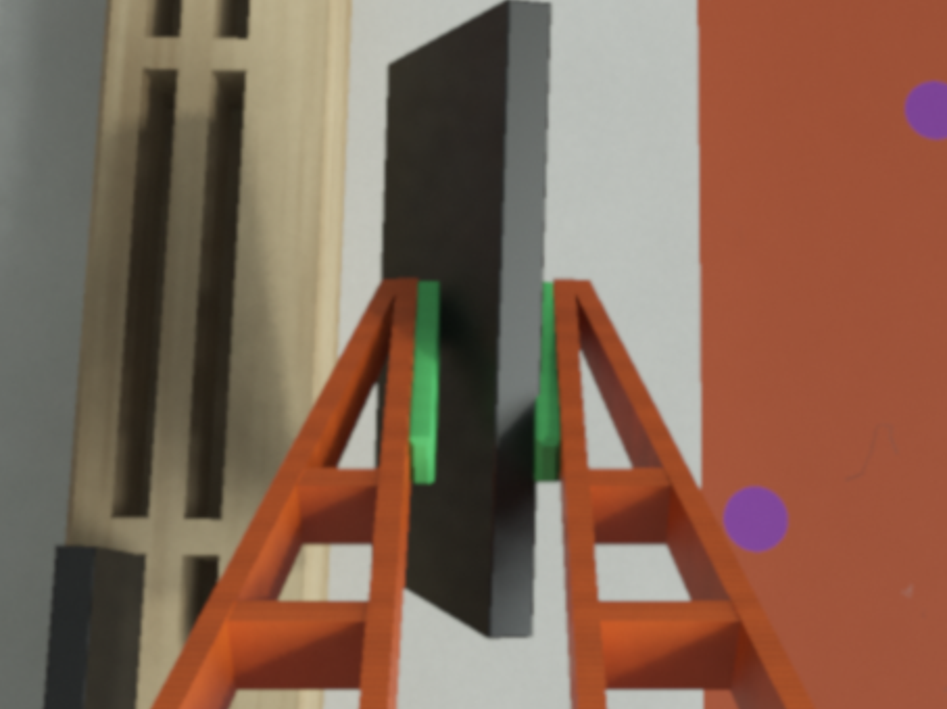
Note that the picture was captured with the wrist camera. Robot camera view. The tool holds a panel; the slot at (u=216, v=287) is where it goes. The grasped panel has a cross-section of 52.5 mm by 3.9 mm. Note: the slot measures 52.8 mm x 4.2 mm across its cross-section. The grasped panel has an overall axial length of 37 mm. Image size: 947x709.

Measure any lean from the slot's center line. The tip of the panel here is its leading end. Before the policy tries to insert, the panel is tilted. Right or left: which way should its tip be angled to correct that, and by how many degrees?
Right, 19.1 degrees

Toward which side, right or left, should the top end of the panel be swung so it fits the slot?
left

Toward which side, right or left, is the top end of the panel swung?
right

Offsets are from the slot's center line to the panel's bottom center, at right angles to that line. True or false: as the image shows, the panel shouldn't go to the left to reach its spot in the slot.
False

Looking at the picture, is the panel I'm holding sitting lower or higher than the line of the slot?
lower

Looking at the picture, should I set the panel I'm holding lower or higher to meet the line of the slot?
higher

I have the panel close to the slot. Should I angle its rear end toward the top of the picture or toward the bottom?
Top

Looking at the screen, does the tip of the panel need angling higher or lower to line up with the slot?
Lower

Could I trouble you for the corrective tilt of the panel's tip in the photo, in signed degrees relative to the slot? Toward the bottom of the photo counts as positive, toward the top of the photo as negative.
+10.5°
